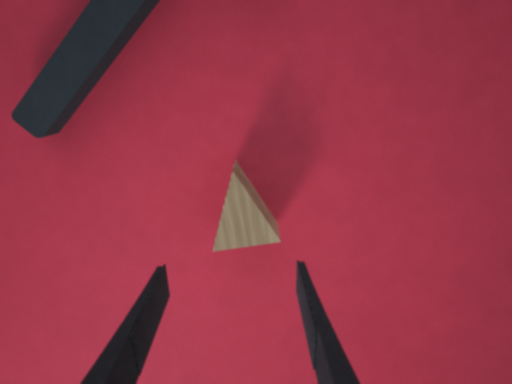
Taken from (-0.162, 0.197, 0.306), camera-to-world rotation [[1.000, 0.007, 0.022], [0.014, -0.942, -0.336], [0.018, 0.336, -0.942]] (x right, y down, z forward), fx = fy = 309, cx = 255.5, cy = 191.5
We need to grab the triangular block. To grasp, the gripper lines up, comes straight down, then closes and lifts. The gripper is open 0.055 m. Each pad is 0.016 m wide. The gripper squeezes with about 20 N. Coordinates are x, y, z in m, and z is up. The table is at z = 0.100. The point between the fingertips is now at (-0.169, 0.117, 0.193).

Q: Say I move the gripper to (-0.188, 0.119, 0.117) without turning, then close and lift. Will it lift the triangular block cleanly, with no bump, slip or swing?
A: No.

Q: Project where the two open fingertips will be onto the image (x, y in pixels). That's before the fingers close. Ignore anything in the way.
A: (167, 207) and (251, 205)

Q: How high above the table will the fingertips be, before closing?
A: 0.017 m

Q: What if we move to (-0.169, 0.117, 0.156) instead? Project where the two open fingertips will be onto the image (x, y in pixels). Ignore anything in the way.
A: (185, 238) and (286, 235)

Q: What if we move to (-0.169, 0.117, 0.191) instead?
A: (169, 276) and (295, 272)
